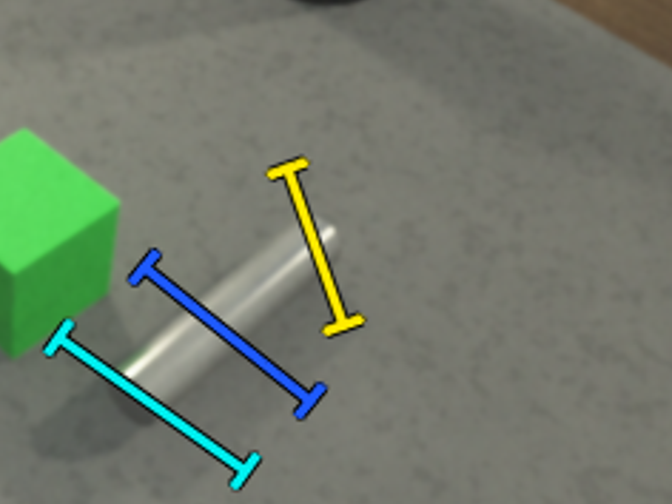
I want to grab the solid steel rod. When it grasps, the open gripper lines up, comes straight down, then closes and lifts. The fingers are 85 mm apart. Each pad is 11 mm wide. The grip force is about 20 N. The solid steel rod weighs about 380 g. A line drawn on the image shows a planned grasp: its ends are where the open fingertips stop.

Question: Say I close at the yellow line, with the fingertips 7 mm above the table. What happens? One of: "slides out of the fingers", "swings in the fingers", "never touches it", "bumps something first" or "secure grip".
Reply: slides out of the fingers
